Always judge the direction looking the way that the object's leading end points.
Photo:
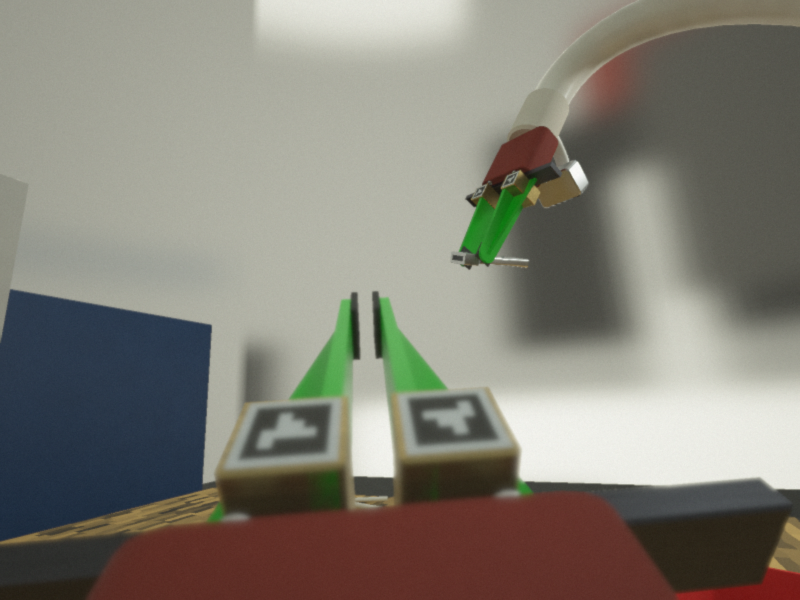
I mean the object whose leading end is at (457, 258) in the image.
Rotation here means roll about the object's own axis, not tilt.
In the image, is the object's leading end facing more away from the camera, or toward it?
Toward
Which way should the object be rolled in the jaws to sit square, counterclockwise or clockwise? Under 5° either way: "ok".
Clockwise
